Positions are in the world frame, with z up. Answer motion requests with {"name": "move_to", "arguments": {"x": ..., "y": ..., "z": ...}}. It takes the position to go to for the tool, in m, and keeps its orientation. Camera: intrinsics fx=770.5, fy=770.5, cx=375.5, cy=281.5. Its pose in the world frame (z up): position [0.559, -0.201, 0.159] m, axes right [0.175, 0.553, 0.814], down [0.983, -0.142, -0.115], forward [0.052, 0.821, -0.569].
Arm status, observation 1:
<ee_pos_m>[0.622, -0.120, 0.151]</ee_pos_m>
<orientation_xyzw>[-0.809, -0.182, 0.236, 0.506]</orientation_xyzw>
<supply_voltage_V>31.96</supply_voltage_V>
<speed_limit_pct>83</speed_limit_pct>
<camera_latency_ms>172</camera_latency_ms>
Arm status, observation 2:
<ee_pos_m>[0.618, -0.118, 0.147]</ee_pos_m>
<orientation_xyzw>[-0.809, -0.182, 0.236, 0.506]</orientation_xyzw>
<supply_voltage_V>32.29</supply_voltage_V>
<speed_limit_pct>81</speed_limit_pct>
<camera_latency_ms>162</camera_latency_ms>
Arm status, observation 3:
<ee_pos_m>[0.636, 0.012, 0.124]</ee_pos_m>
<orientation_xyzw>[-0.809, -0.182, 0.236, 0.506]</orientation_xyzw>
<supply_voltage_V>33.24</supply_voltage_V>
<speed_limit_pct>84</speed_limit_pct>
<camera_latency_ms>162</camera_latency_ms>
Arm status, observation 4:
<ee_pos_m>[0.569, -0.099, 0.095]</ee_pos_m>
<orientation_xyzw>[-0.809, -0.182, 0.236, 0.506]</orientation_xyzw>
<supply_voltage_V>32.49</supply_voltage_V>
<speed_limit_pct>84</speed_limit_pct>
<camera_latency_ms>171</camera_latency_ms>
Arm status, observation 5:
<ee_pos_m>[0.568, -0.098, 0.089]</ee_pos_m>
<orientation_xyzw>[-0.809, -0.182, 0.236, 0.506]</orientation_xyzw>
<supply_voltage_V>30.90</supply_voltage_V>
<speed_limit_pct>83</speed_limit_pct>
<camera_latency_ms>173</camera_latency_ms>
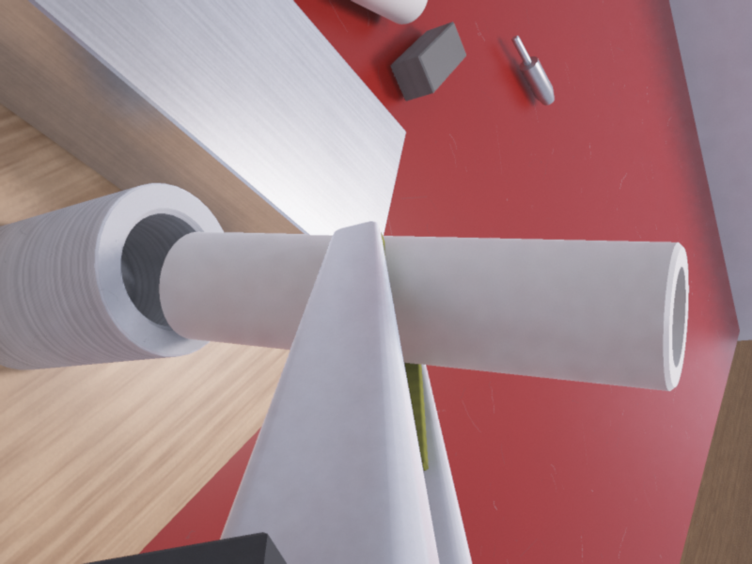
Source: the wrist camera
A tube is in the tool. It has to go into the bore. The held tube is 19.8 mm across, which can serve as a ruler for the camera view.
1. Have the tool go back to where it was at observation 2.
{"name": "move_to", "arguments": {"x": 0.618, "y": -0.118, "z": 0.147}}

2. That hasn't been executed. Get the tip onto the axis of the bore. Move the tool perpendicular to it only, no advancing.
{"name": "move_to", "arguments": {"x": 0.564, "y": -0.100, "z": 0.089}}
